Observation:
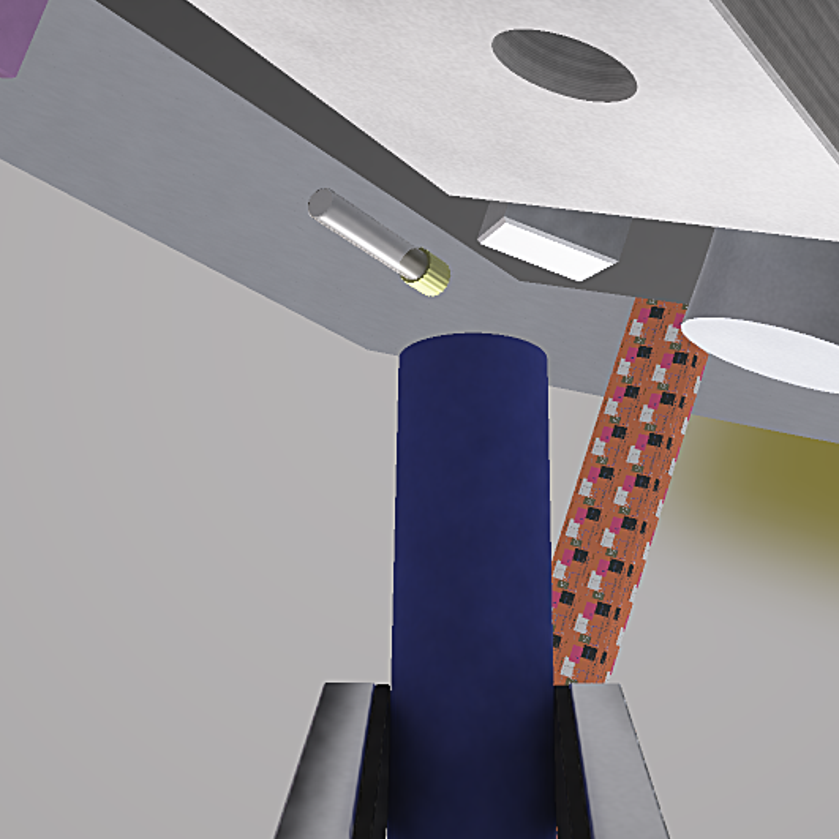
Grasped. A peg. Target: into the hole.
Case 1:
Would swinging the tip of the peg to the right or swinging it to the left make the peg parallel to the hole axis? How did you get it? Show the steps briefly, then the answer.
Tip at (473, 360)
30 mm back along its center line: (472, 639)
If it were straight, that would be at (382, 628)
The difference has a component of 86.7 px to the right
At about 9.73 px/mm, that's 86.7 / 9.73 = 8.9 mm
Its tail end leans asin(8.9 / 30) = 17° that way, so its tip points to the left
Answer: Right

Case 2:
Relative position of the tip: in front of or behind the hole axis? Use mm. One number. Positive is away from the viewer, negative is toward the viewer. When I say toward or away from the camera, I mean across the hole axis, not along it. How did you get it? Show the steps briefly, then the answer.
Tip at (473, 360), hole at (564, 67)
Gap along the axis ≈ 35.7 mm
Pushed straight in, it lands at (572, 66)
Its miss has a component of 3.1 px toward the viewer
Scale that way ≈ 3.3 px/mm
Offset = 3.1 / 3.3 = 0.9 mm
Answer: -0.9

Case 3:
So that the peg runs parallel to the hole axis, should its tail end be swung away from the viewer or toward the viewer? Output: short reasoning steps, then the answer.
If it were straight, the peg would be seen about 81° from end-on
It's seen about 69° from end-on
Its tail end leans 81 - 69 = 12° toward the viewer, so its tip points away from the viewer
Answer: Away

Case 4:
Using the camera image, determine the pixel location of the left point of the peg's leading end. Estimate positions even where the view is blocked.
(398, 357)

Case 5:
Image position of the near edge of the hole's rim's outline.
(573, 38)

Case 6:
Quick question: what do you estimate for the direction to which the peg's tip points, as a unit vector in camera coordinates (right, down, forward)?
[0.00, -0.92, 0.38]

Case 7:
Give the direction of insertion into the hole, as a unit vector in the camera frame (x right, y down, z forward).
[0.32, -0.93, 0.19]

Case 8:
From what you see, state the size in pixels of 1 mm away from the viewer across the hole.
3.3

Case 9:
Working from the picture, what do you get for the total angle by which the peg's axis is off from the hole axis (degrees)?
21
